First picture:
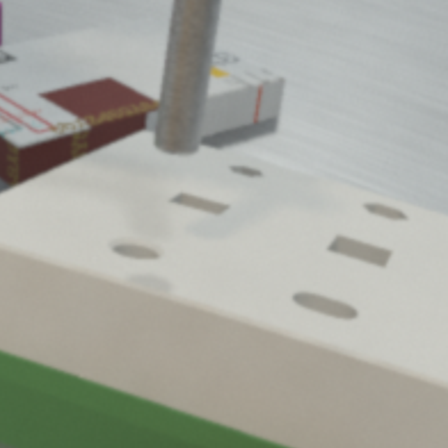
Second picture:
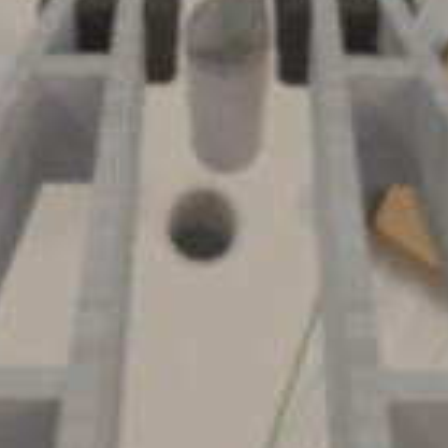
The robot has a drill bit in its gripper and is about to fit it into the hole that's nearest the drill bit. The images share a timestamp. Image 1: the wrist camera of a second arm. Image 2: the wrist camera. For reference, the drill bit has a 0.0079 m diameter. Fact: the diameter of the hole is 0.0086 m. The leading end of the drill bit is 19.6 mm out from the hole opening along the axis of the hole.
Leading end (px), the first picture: (175, 151)
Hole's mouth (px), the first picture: (136, 248)
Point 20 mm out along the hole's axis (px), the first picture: (154, 142)
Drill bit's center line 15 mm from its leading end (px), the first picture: (187, 66)
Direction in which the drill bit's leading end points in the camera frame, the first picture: [-0.14, 0.87, 0.47]
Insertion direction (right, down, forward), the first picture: [-0.18, 0.84, 0.51]
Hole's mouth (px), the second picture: (202, 222)
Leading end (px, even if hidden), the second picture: (226, 139)
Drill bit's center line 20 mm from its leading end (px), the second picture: (226, 79)
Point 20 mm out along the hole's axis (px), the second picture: (209, 172)
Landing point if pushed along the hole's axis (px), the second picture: (217, 191)
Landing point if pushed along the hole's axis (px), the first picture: (156, 254)
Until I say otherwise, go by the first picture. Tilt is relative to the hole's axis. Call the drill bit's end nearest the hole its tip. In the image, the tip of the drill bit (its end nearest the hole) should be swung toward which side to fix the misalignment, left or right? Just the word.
left
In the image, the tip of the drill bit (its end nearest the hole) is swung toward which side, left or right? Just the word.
right
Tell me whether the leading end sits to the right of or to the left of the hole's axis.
Right
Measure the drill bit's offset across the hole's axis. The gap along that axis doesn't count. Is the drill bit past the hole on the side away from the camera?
No
